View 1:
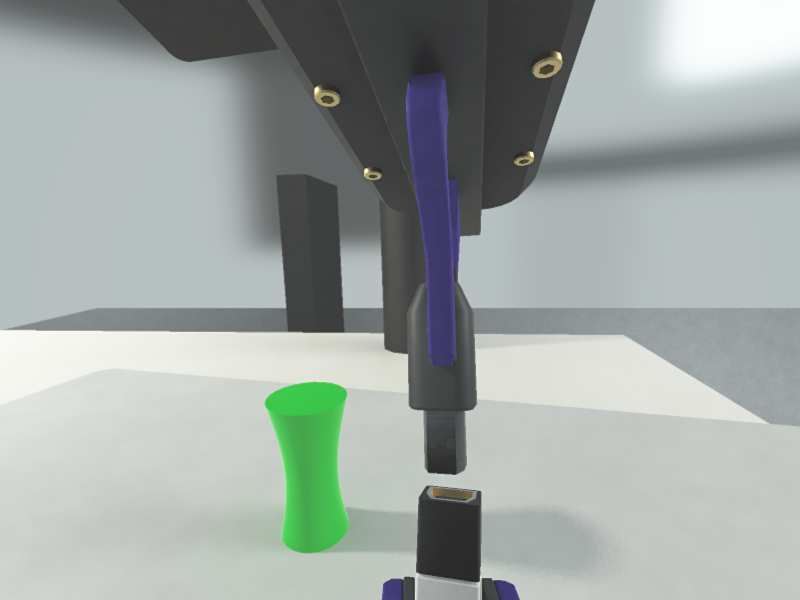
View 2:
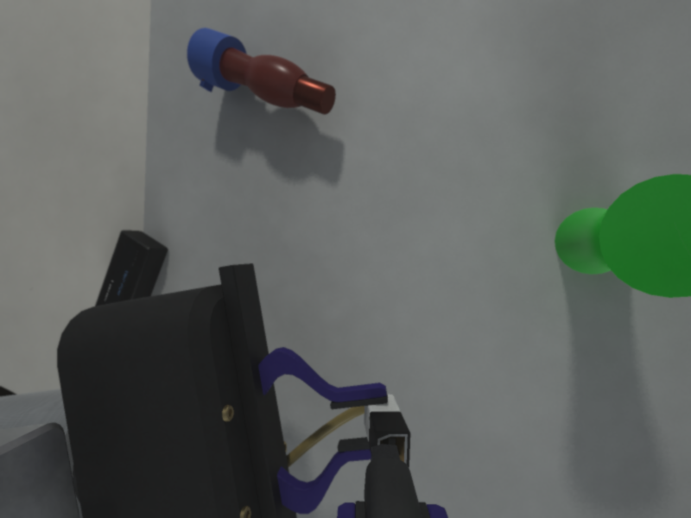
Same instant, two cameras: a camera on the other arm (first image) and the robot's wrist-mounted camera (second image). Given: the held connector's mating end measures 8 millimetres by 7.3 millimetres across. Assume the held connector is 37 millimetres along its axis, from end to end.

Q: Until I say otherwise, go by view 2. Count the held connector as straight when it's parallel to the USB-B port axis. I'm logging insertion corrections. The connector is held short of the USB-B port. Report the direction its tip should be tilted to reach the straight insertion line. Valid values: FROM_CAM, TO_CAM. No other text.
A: TO_CAM
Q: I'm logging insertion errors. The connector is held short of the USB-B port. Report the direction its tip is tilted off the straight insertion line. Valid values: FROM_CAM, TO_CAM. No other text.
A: FROM_CAM
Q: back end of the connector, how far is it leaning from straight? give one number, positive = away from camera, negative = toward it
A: -4°
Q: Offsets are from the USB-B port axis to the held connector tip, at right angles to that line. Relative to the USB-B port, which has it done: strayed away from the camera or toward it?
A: toward
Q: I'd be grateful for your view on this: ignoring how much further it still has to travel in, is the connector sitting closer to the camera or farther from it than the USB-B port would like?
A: closer
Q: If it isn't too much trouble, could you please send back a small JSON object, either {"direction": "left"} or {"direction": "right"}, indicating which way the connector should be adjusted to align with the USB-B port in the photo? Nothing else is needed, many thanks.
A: {"direction": "right"}
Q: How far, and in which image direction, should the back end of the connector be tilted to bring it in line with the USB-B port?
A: 4° to the right
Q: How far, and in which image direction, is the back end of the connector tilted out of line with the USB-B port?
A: 4° to the left
